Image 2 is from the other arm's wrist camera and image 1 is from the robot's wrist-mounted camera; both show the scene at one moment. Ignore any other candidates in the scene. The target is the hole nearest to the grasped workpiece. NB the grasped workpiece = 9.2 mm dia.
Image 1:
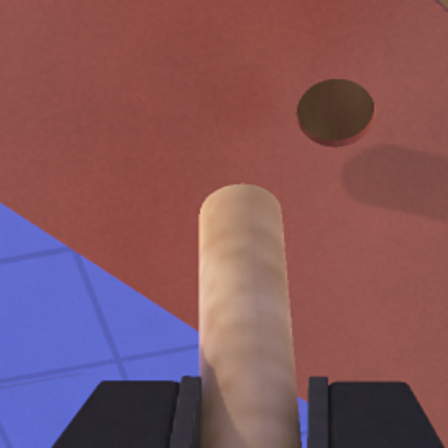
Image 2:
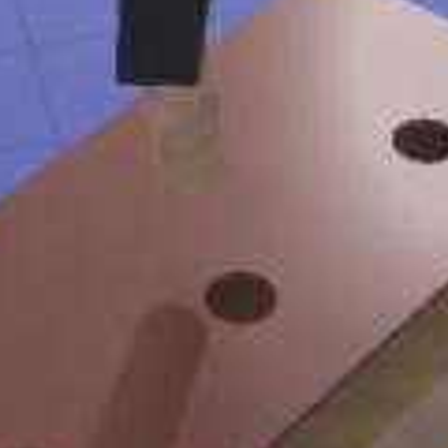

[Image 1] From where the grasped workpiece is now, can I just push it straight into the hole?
Not yet. Swing the grasped workpiece's back end 3.2° to the left and 6.9° toward the viewer, pivoting on its leading end. Shift the grasped workpiece 11.3 mm to the right and 5.3 mm toward the viewer. Then push it straight in.
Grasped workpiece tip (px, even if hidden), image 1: (240, 209)
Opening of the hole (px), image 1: (336, 113)
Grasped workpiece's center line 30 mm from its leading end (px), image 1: (250, 433)
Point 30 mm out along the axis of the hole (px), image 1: (349, 272)
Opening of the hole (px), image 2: (241, 297)
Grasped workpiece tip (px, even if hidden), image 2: (194, 171)
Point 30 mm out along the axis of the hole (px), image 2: (239, 121)
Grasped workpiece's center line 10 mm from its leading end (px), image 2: (183, 117)
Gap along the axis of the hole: 11.9 mm
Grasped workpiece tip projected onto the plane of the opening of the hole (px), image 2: (196, 238)
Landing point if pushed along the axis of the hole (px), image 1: (243, 152)
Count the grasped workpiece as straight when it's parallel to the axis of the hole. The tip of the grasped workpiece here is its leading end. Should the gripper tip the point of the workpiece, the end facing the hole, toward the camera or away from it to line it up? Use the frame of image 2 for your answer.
Toward the camera
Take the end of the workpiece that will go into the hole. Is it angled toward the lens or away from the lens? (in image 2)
Away from the lens
